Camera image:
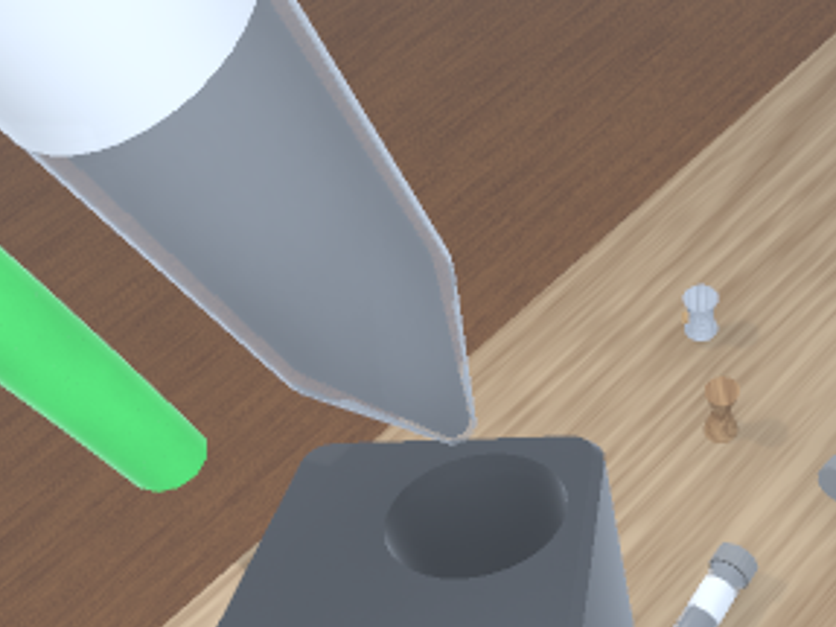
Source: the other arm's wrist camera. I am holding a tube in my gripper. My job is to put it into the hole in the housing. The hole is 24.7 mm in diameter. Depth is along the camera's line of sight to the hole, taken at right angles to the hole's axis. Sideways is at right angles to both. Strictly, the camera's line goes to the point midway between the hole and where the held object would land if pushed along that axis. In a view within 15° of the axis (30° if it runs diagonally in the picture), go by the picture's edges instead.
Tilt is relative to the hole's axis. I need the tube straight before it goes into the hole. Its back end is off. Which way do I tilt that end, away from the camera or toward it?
Away from the camera.

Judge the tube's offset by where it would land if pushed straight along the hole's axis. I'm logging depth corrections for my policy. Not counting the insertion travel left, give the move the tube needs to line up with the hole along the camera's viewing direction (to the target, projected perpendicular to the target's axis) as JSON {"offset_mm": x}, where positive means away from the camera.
{"offset_mm": -3.7}

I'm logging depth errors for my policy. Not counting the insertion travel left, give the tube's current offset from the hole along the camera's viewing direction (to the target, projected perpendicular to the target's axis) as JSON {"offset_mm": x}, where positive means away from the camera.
{"offset_mm": 3.7}

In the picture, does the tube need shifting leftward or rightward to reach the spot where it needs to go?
It needs shifting leftward.

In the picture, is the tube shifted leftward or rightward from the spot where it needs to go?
It's shifted rightward.

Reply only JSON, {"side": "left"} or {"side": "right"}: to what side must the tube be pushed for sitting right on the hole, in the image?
{"side": "left"}

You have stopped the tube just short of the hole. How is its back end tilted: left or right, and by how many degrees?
Left, 15°

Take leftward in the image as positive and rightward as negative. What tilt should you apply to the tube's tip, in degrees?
15°

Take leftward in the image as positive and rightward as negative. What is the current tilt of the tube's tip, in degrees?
-15°
